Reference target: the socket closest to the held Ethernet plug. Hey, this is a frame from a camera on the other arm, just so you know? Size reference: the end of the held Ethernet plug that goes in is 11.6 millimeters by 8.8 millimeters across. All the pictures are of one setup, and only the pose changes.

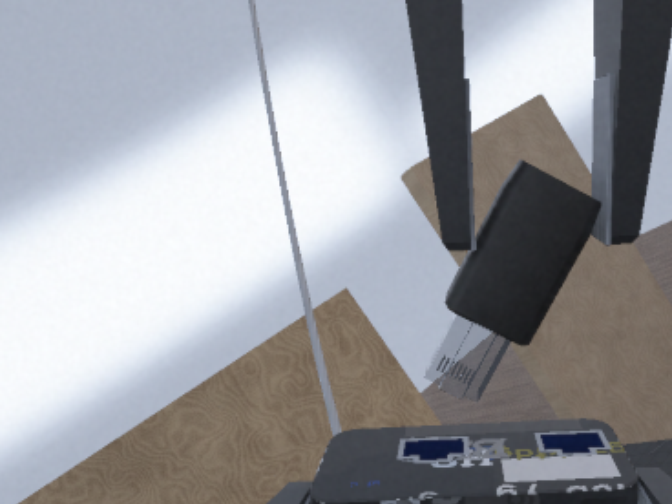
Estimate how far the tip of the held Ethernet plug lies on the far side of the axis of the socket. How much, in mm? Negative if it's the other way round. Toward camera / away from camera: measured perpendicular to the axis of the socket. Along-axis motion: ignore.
0

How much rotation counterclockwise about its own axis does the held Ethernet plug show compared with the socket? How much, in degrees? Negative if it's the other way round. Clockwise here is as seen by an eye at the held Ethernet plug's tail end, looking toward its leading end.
-1.8

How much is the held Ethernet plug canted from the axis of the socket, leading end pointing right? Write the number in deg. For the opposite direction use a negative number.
-29.1

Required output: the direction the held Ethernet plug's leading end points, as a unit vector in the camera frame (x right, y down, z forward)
[-0.46, 0.85, 0.26]

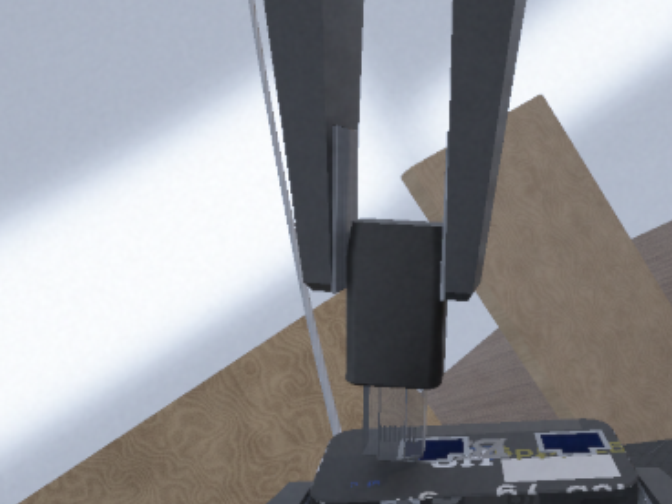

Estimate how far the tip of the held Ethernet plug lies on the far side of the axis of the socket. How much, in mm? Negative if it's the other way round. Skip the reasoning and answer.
-4

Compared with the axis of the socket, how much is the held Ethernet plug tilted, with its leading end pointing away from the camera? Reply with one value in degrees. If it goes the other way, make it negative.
-2.7

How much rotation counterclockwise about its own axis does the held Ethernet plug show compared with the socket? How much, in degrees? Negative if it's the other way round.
-3.6

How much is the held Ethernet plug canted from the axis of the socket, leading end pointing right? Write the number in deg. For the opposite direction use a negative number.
-5.4

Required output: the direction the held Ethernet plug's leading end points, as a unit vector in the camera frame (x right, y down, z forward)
[-0.05, 0.97, 0.24]

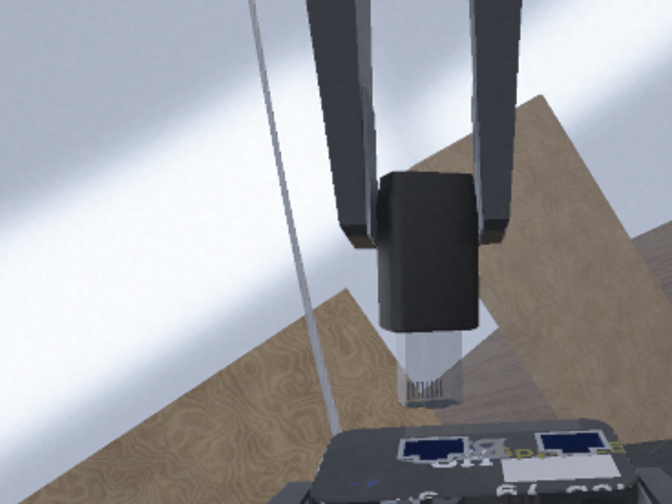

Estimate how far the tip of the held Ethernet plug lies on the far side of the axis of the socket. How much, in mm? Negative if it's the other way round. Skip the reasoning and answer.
0

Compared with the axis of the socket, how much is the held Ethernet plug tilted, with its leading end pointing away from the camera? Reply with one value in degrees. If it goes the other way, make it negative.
-10.5

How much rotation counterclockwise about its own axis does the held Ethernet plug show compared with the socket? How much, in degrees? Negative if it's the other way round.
19.7

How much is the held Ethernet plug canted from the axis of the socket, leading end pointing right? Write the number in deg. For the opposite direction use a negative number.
-2.2

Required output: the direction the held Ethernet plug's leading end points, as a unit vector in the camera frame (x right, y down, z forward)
[0.01, 0.99, 0.11]

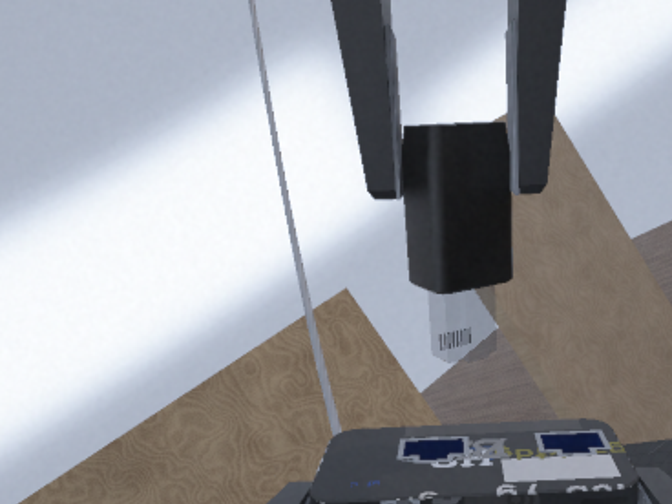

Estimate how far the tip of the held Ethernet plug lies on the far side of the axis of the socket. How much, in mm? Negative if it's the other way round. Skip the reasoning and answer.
5

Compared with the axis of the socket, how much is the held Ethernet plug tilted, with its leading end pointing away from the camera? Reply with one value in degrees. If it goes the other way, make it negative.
2.6

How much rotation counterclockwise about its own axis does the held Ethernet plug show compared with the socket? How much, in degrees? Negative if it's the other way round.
30.8

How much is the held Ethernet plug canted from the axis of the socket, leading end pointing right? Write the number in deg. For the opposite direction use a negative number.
0.2

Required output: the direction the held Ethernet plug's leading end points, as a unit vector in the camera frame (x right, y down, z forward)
[0.04, 0.94, 0.33]

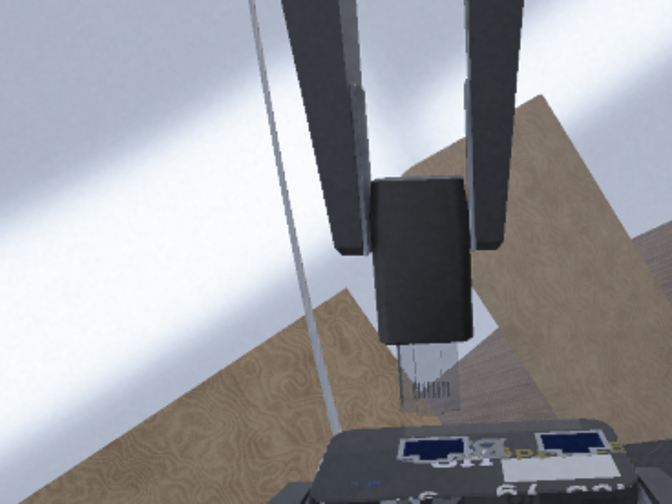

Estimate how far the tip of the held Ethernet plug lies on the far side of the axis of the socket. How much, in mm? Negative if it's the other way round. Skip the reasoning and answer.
0

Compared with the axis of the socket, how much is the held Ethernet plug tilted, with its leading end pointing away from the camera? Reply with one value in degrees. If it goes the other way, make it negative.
0.0

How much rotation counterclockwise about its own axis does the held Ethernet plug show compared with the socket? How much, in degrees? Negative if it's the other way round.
0.0

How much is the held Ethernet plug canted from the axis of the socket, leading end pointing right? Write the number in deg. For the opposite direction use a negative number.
0.0

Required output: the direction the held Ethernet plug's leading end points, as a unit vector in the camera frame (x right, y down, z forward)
[0.04, 0.96, 0.29]

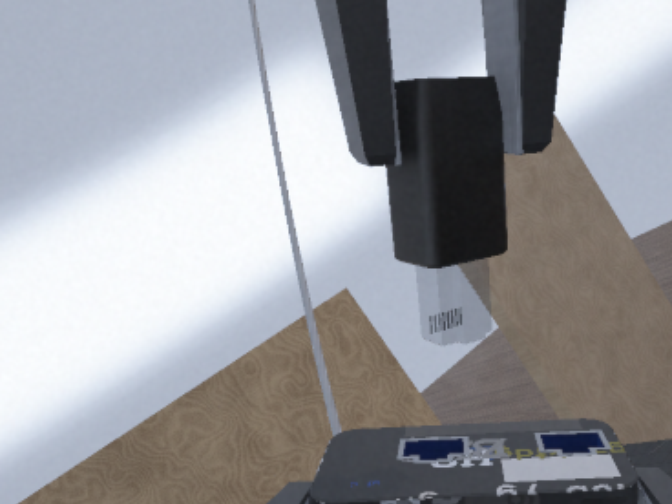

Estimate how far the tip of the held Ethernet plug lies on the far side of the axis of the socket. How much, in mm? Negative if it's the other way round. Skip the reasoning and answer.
-5

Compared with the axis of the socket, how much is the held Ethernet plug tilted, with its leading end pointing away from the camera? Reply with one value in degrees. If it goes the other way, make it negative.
2.2

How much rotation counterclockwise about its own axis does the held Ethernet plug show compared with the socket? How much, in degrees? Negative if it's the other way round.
36.5

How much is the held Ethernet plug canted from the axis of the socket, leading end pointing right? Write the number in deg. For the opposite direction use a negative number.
1.4

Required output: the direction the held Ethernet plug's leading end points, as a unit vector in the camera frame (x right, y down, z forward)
[0.06, 0.94, 0.33]

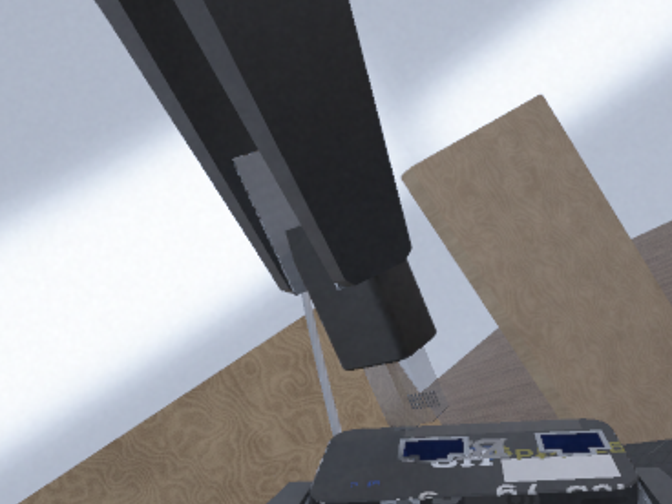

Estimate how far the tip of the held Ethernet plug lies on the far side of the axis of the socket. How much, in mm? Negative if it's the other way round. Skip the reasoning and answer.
4

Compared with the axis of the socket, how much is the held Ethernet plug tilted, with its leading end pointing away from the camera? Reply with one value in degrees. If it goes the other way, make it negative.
-2.2

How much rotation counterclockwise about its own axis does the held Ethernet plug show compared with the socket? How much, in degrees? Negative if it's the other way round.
-31.4

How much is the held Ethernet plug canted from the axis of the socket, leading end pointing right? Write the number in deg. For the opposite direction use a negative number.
18.7

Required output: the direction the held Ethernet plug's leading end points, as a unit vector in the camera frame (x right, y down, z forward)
[0.36, 0.90, 0.27]

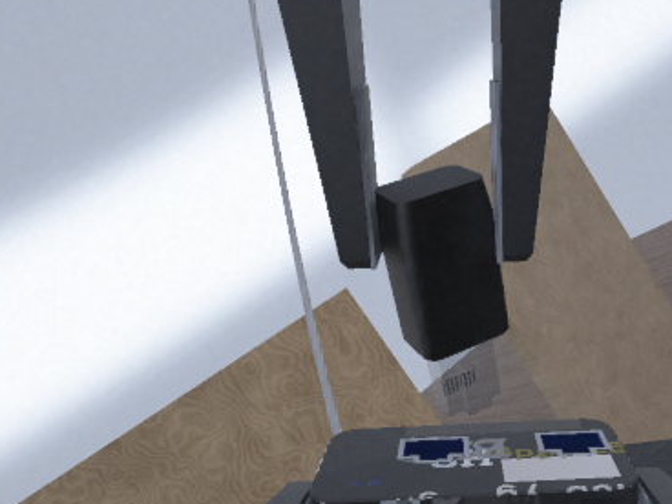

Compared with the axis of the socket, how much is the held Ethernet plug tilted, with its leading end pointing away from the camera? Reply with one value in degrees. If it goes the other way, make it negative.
13.7

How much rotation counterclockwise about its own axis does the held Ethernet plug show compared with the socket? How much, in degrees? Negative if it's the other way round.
25.9

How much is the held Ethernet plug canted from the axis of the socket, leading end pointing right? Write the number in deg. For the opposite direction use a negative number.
7.3

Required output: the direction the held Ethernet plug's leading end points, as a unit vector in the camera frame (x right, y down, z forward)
[0.15, 0.85, 0.51]
